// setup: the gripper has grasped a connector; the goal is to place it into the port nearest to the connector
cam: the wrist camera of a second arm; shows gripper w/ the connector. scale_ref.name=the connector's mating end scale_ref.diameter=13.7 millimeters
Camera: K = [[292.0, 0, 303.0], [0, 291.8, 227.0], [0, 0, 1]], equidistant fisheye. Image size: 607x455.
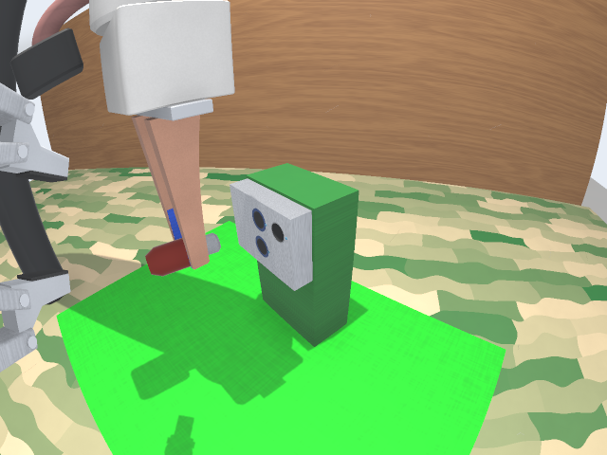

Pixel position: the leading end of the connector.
[218, 241]
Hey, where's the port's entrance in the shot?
[258, 219]
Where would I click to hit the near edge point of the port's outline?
[262, 218]
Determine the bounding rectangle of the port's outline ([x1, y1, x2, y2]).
[253, 211, 263, 228]
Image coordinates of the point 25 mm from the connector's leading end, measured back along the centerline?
[184, 252]
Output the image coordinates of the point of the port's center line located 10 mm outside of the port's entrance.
[247, 224]
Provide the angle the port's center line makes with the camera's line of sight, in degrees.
64
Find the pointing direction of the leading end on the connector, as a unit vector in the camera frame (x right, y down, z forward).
[0.84, -0.30, 0.46]
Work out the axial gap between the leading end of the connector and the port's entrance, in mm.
36
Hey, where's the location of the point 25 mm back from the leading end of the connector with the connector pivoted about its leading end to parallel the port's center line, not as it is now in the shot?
[185, 255]
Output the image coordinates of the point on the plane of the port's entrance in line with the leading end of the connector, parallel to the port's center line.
[261, 223]
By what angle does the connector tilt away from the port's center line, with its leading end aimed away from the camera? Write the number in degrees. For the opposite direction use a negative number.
-6
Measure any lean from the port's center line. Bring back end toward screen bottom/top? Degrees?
Toward screen bottom, 4°
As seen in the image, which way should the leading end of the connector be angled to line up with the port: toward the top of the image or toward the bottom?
top
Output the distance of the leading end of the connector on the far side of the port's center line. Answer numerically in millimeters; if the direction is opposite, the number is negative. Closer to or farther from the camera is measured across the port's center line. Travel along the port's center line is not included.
-2
